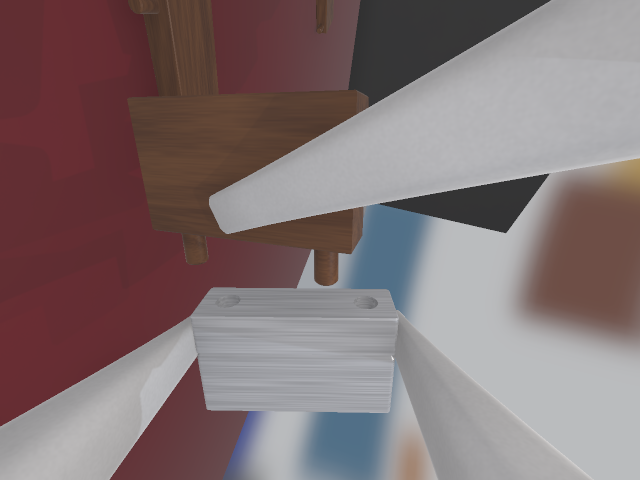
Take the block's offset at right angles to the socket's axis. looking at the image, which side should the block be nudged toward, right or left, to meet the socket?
right
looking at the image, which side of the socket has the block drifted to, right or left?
left
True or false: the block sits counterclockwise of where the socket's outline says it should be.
False.
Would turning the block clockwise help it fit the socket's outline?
No.
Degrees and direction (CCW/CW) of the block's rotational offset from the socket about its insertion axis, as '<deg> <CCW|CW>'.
17 CW
